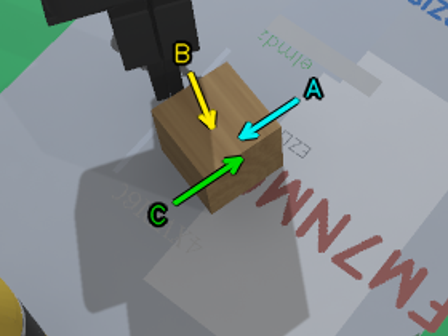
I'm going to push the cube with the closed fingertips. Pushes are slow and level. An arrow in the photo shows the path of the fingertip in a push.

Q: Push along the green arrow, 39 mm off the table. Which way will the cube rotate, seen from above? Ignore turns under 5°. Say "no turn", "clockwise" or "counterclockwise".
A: counterclockwise
